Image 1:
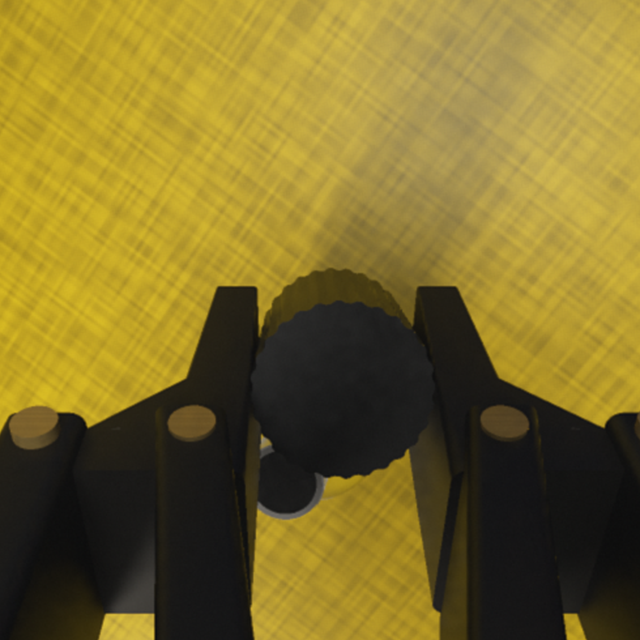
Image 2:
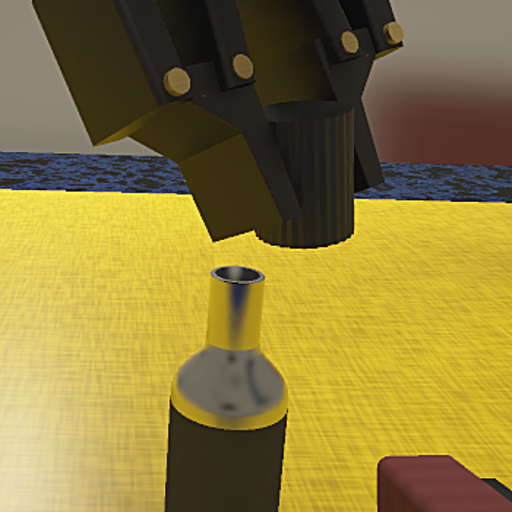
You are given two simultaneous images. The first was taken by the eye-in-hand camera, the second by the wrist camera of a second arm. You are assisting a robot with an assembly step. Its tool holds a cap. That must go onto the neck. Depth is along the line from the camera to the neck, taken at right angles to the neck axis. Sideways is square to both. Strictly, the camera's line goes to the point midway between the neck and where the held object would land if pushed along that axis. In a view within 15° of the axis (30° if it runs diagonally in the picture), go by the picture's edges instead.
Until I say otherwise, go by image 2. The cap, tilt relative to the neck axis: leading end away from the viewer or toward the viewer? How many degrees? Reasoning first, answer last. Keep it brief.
Leading end at (303, 231)
20 mm back along its center line: (301, 135)
If it were straight, that would be at (313, 133)
The difference has a component of 1.3 px toward the viewer
At about 0.75 px/mm, that's 1.3 / 0.75 = 1.7 mm
Its tail end leans asin(1.7 / 20) = 5° that way, so its leading end points away from the viewer
=> 5° away
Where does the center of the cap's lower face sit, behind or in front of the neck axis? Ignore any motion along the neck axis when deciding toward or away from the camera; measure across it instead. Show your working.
Image 2: leading end at (303, 231), neck at (237, 273)
Image 1: leading end at (334, 341), neck at (283, 482)
Let g be the gap along the axis, d the offset away from image 2's camera, and s the offset to the right in image 2
s ≈ 13.8 mm
In image 2 it looks 9.8 mm out along the axis: 0.95 g + 0.32 d - 0.01 s = 9.8
In image 1 it looks -20.0 mm out along the axis: 0.38 g + 0.85 d - 0.37 s = -20.0
Solving: g = 19.3 mm, d = -26.1 mm
=> In front
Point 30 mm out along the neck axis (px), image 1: (246, 562)
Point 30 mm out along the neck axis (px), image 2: (246, 153)
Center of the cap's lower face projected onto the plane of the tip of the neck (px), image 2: (295, 319)
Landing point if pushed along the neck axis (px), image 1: (347, 317)
